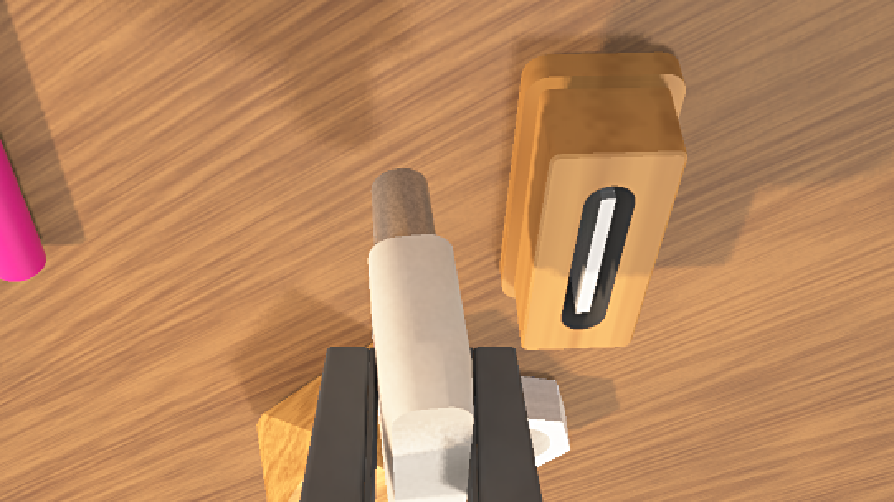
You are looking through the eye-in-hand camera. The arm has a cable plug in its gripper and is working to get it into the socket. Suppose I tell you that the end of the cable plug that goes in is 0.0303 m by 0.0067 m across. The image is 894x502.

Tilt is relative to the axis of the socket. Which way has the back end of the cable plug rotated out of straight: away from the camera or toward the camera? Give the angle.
Away from the camera, 2°
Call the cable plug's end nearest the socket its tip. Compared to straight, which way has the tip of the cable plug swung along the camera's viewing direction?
Toward the camera
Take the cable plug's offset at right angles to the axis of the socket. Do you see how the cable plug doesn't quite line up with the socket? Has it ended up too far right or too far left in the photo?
It's ended up too far left.
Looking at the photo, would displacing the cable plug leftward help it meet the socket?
No
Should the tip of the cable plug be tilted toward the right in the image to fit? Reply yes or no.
yes
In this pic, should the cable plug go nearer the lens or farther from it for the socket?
Farther
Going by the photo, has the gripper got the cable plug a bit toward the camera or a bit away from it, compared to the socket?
A bit toward the camera, 18.7 mm.
